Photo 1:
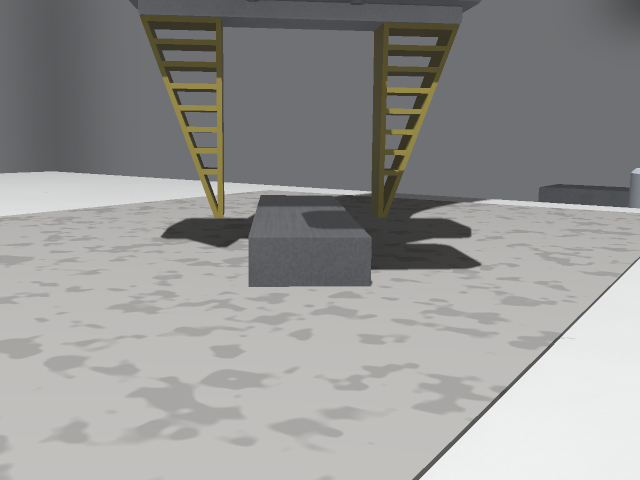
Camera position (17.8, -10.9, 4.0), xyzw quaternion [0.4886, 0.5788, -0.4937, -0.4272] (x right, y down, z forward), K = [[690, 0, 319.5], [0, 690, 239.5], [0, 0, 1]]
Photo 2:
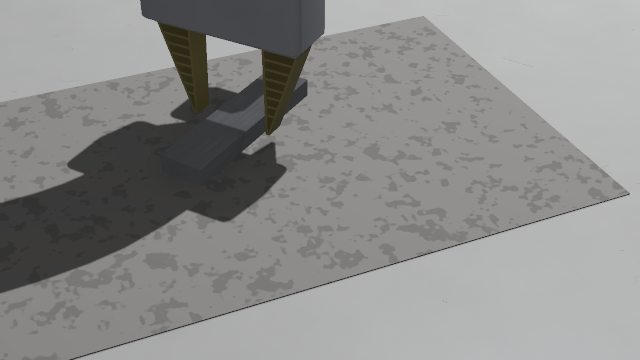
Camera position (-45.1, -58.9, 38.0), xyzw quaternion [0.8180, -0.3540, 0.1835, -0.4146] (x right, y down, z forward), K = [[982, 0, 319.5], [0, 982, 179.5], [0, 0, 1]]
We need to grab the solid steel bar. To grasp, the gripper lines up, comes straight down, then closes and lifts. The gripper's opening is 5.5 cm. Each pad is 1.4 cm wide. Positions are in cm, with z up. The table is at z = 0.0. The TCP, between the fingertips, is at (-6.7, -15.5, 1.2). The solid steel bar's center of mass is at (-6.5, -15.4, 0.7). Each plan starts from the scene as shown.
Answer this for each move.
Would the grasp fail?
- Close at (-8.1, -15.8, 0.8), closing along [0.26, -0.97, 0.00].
No.
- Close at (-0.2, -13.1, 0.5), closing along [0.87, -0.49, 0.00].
Yes.
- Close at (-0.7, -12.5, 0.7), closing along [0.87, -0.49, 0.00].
Yes.
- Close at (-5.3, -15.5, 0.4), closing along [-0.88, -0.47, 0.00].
Yes.
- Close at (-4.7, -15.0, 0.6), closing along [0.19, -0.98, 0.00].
No.
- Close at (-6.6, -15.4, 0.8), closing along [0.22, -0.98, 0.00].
No.
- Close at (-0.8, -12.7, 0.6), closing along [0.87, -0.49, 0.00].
Yes.
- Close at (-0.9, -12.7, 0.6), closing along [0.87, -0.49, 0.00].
Yes.
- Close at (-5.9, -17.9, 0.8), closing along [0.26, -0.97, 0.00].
Yes.
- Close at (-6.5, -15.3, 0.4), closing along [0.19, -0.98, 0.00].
No.
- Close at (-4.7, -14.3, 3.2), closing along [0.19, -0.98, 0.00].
Yes.
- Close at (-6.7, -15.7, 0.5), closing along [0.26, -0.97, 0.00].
No.
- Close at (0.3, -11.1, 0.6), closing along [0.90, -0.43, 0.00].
Yes.
